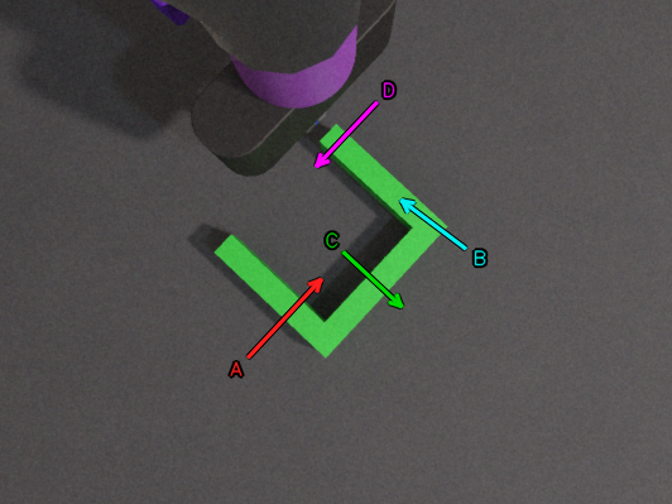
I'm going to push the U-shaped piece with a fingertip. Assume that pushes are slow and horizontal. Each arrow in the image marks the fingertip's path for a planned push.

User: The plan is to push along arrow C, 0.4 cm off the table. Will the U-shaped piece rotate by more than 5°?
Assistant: No.
